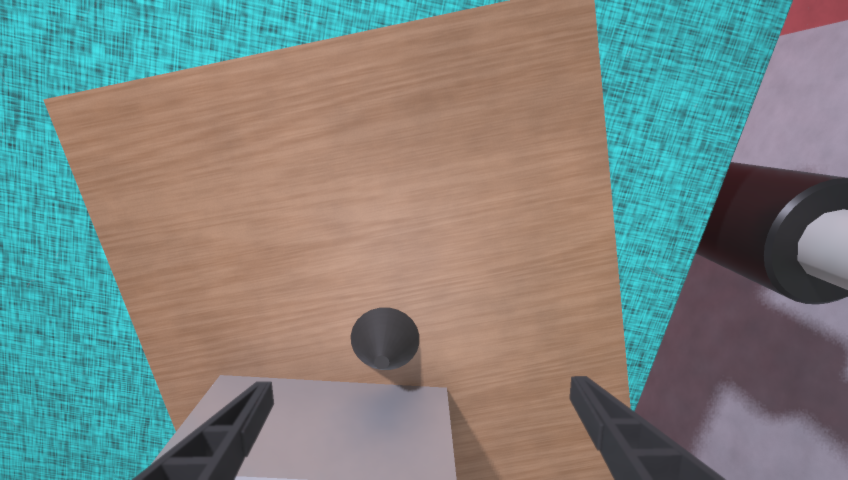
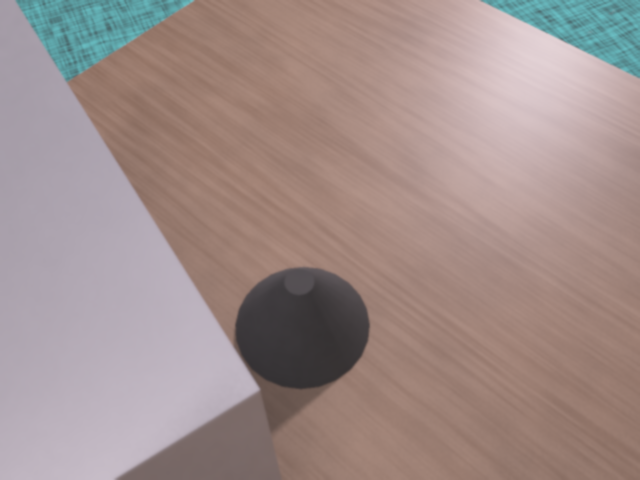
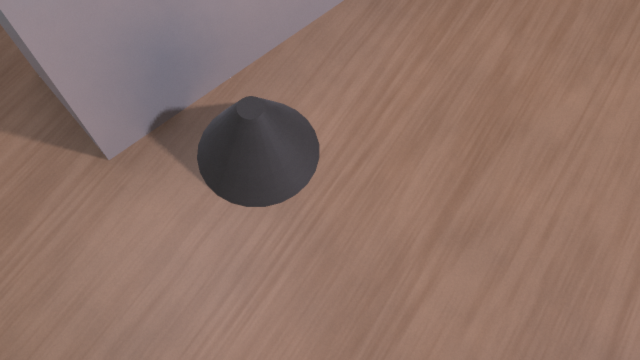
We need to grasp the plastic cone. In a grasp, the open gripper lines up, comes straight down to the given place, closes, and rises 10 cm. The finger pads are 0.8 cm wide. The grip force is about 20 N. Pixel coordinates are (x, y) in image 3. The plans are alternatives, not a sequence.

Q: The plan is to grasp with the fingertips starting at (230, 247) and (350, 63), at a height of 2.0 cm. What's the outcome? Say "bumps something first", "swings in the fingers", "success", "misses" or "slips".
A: misses

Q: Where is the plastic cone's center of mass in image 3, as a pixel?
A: (256, 139)

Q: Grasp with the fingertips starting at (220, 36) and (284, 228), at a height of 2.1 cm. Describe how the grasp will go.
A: A finger hits the steel block on the way in.
